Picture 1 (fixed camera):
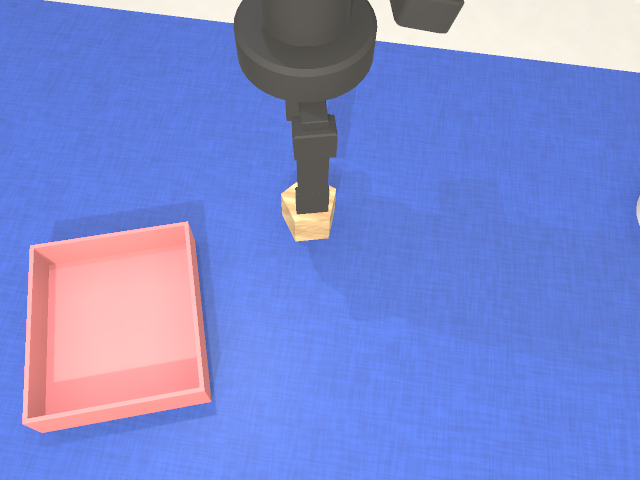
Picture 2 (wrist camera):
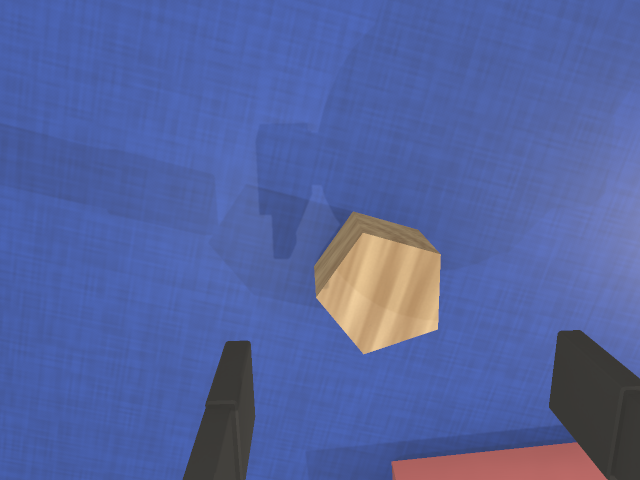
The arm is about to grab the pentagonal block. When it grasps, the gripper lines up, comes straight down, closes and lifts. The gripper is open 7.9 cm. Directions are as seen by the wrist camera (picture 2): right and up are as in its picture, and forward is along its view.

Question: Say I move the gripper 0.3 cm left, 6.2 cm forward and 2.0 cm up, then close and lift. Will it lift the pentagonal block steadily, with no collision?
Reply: Yes

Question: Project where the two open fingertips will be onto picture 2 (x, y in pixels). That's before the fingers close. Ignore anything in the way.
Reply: (268, 282) and (470, 276)

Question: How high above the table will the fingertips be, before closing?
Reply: 2.0 cm

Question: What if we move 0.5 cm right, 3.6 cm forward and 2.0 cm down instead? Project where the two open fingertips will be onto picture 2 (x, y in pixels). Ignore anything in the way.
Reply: (281, 409) and (516, 401)

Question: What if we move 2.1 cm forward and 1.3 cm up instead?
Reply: (262, 318) and (520, 311)

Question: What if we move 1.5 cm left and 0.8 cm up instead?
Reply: (193, 349) and (493, 339)

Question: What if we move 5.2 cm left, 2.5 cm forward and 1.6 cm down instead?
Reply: (97, 408) and (351, 399)

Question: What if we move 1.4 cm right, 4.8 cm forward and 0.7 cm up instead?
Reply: (311, 323) and (529, 316)

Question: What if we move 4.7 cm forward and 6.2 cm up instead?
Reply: (271, 167) and (490, 163)
